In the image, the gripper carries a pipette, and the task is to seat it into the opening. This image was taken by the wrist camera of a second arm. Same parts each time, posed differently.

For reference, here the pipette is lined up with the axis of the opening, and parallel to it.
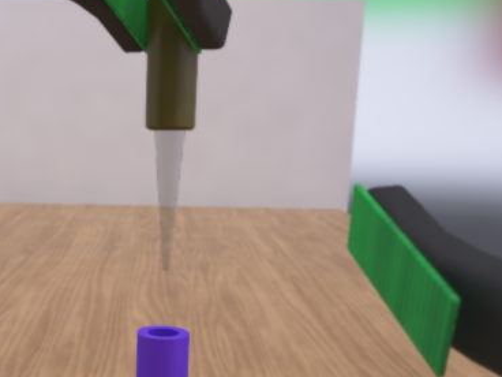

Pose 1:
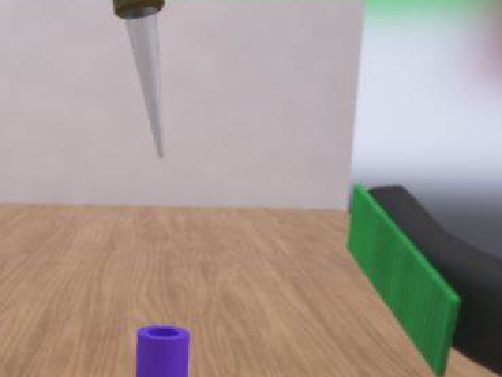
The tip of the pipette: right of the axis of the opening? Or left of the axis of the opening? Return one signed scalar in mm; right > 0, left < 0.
-2
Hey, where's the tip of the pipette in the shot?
(162, 158)
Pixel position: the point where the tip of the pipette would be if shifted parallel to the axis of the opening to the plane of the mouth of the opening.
(156, 336)

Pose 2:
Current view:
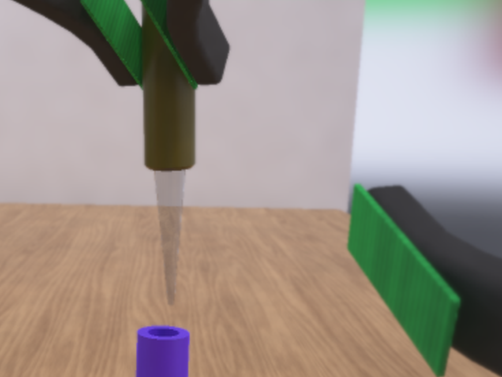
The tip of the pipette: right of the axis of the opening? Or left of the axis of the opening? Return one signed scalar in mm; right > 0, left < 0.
2
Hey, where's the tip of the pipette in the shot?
(170, 304)
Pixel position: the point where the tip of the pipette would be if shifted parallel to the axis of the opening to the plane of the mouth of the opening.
(169, 334)

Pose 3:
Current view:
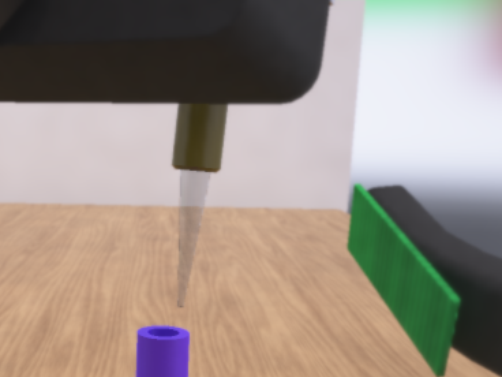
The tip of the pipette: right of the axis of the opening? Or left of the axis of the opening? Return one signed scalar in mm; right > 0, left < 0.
5
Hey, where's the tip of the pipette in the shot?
(180, 306)
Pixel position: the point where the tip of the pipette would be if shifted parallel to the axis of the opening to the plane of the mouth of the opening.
(179, 332)
